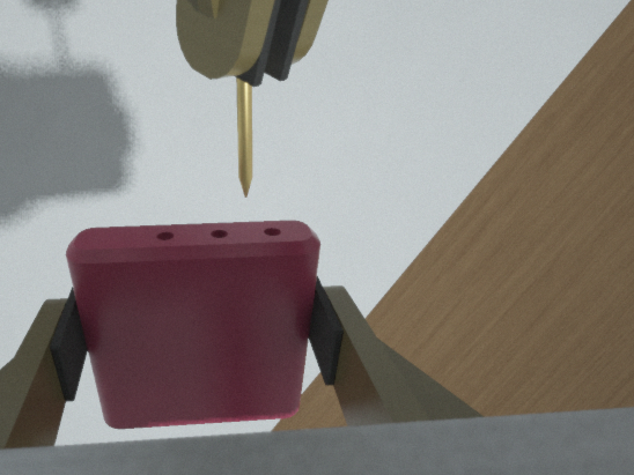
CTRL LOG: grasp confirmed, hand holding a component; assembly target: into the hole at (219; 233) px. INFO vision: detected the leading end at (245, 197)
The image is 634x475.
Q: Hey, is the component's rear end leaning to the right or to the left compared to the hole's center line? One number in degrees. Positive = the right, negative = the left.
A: -2

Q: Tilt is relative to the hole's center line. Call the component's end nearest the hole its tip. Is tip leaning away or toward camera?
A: toward

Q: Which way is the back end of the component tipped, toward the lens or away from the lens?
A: Away from the lens

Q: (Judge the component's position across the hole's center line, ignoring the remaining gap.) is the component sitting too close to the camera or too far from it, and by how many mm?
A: too far from the camera, 2 mm

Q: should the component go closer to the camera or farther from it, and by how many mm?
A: closer to the camera, 2 mm
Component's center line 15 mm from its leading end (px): (244, 111)

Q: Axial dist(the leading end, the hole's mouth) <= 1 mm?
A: No
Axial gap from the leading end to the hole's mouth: 7 mm
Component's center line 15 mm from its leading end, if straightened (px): (247, 112)
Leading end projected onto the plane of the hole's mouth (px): (245, 230)
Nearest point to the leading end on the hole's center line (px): (218, 200)
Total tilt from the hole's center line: 3°
